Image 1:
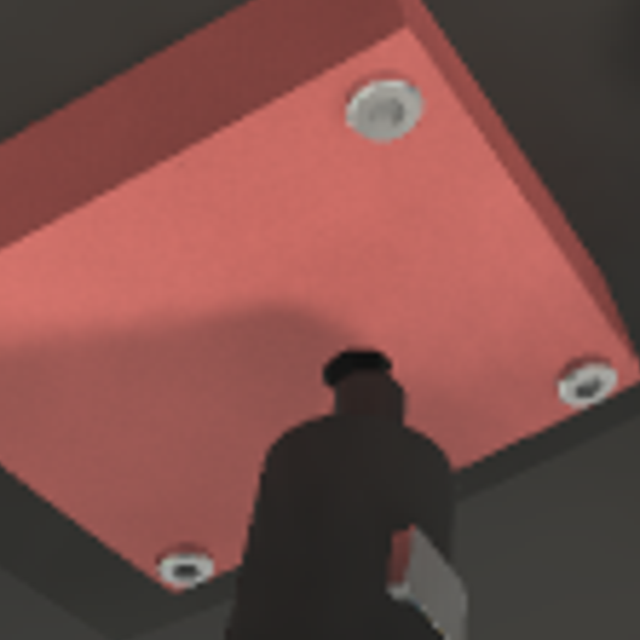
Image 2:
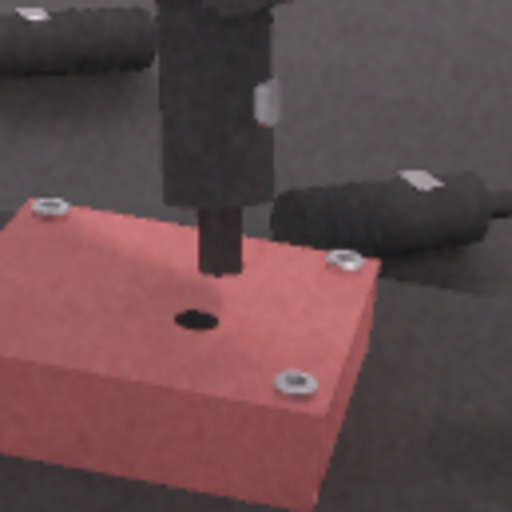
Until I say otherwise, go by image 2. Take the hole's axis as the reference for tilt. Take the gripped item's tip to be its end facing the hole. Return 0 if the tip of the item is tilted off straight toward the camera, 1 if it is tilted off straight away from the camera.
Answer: 0

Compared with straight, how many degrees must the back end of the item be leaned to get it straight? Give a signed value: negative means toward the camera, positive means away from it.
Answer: -14°

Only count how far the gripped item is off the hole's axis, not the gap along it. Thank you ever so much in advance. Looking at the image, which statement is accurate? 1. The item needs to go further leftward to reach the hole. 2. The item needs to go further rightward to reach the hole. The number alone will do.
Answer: 1

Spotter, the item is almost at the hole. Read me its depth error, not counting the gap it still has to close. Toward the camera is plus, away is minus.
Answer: -3 mm

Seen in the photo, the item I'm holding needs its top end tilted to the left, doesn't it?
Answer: No

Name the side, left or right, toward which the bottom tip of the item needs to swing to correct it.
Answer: left

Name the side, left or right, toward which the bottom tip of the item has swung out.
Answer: right
